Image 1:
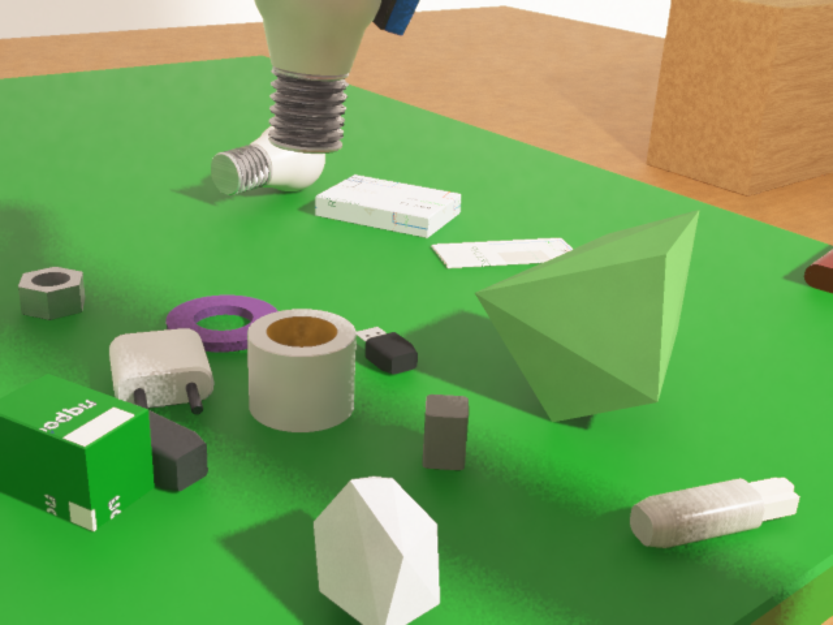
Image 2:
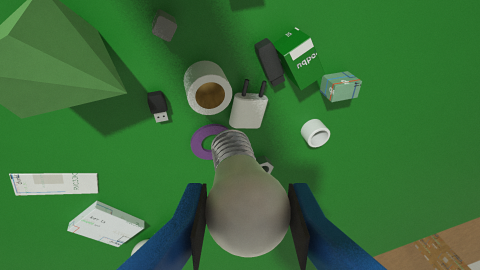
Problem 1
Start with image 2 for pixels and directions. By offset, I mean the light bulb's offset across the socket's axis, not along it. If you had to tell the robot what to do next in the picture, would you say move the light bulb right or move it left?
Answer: I'd say move it left.
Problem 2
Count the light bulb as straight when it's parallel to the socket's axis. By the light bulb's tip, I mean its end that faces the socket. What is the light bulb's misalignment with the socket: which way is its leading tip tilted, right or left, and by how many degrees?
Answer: Right, 4 degrees
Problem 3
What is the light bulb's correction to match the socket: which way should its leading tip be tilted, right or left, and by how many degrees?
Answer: Left, 4 degrees
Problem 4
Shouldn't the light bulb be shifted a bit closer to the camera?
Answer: No
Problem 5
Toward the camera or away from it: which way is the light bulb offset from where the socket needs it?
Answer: Toward
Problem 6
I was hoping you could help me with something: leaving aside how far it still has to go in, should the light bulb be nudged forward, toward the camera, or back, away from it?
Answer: back
